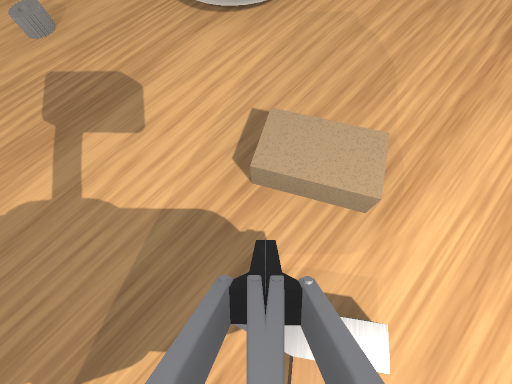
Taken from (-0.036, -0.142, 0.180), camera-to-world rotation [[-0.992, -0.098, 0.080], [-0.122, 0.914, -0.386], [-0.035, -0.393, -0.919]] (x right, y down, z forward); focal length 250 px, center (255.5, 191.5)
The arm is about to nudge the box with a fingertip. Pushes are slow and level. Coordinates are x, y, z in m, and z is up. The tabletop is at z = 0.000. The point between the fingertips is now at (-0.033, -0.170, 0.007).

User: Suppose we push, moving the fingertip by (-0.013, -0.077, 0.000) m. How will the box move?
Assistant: It slides, and turns clockwise by about 30° (seen from above).

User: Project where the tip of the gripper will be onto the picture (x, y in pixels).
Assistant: (291, 157)

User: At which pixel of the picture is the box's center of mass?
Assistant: (317, 159)

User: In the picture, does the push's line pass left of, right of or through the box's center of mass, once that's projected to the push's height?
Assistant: Left of it

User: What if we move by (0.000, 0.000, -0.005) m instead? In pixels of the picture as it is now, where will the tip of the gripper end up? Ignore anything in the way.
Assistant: (265, 255)
